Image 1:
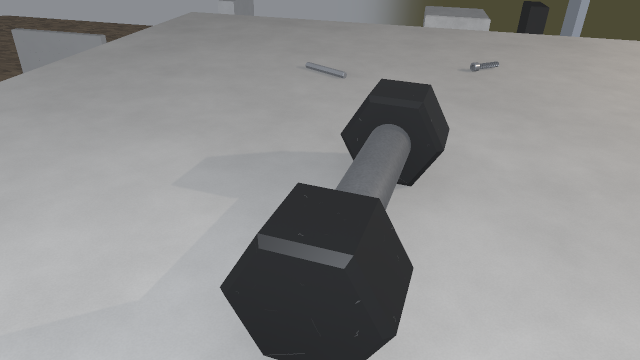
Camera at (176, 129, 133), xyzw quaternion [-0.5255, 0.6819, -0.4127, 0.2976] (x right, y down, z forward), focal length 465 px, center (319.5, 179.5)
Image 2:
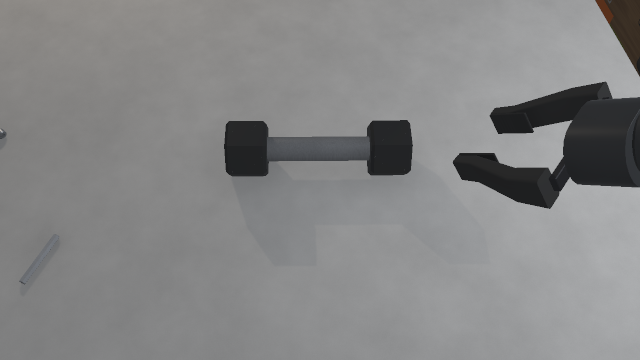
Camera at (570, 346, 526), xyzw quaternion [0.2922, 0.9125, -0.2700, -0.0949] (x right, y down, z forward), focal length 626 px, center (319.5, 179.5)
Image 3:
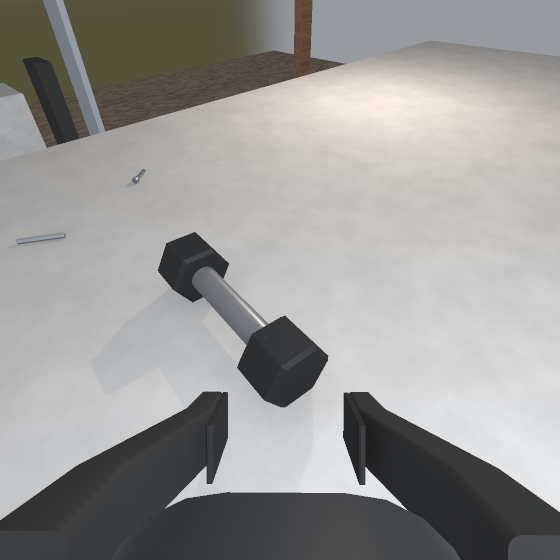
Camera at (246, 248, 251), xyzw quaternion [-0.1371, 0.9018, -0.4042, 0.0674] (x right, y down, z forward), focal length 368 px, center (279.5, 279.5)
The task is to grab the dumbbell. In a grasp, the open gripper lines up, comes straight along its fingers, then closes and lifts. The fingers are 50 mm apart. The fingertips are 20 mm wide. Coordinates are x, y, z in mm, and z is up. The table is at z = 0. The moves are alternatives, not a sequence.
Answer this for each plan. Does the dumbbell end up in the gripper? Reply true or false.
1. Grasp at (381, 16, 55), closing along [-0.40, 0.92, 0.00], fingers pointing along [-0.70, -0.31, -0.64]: false
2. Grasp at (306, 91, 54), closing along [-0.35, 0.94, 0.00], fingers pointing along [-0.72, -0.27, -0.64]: false
